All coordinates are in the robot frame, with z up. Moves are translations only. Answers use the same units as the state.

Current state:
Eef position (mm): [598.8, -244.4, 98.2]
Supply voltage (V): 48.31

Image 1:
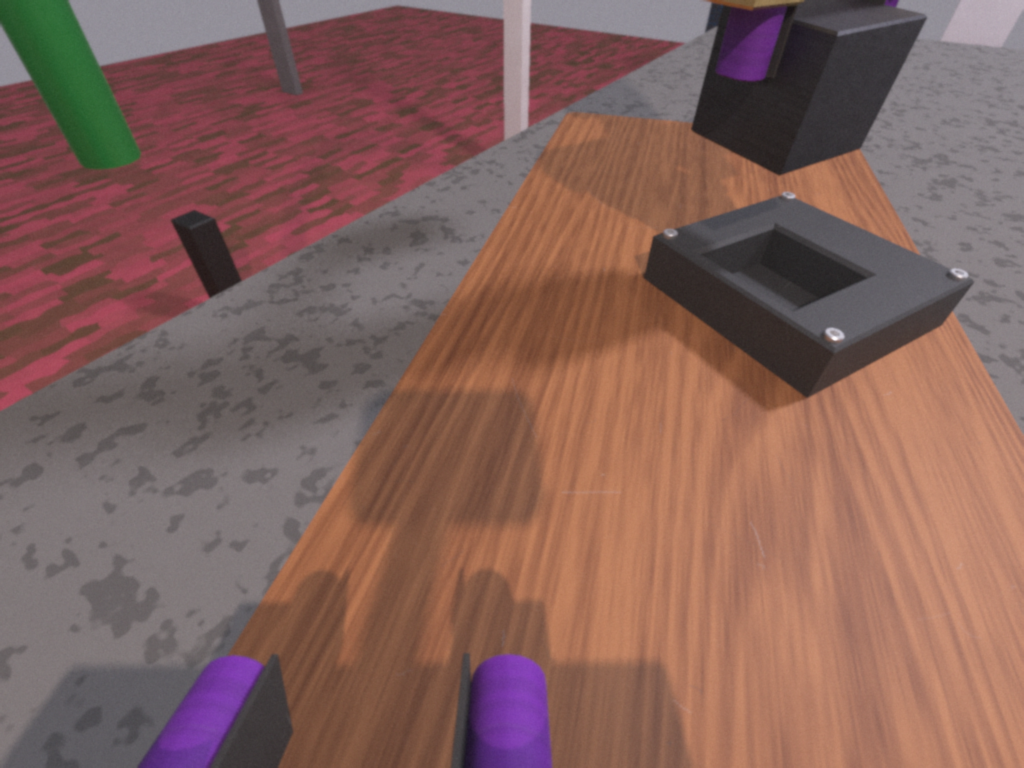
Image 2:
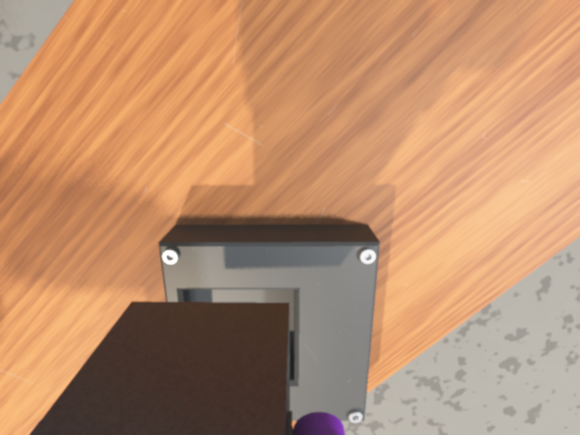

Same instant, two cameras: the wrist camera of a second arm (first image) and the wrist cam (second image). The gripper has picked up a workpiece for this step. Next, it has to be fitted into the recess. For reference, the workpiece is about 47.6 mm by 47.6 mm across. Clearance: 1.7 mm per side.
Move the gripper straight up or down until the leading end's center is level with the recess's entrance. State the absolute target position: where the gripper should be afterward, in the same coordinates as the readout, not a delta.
[598.8, -244.4, 53.3]
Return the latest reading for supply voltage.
48.31 V
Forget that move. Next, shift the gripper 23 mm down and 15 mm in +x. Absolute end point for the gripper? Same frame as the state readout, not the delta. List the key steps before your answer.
Now at [598.8, -244.4, 98.2]
Move by [15.0, 0.0, -23.0]
x: 598.8 + 15.0 = 613.8
y: -244.4 + 0.0 = -244.4
z: 98.2 - 23.0 = 75.2
Answer: [613.8, -244.4, 75.2]
